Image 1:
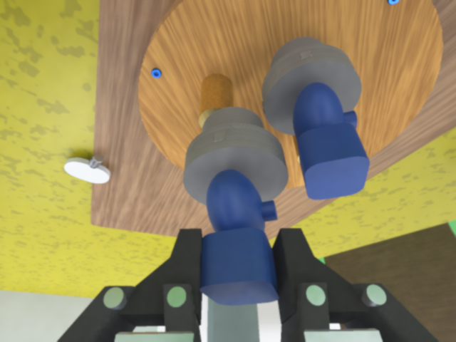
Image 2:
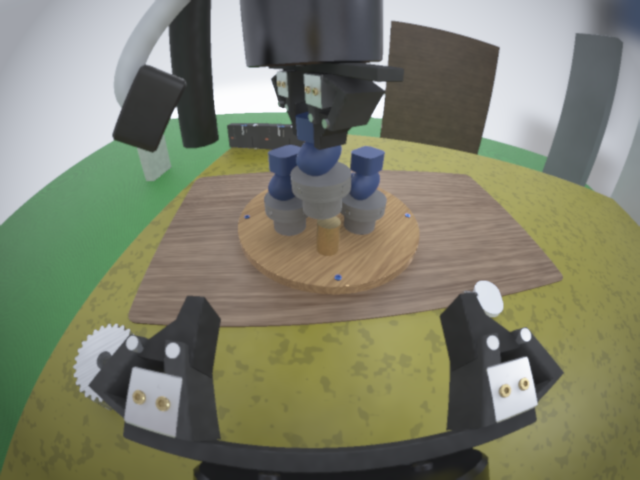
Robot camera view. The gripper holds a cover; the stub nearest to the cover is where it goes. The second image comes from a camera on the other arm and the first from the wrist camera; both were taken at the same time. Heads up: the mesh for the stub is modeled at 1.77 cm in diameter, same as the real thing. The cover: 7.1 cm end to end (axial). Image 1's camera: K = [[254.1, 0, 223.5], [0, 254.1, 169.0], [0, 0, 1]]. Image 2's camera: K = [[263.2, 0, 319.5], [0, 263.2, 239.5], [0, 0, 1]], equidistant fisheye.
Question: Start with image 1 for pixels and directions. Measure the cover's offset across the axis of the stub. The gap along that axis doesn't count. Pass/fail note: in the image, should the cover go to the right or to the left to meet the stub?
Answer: To the left
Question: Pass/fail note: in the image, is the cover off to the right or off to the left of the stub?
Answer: Off to the right
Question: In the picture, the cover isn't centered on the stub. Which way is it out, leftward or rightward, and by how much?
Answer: Rightward, 7.6 mm
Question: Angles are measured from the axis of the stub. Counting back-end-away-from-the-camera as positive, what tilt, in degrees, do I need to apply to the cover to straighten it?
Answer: 4 degrees
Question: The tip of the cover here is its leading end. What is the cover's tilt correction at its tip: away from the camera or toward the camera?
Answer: The tip needs 4° toward the camera.
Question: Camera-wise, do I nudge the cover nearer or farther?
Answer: farther
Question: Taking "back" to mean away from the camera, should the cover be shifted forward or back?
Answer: back
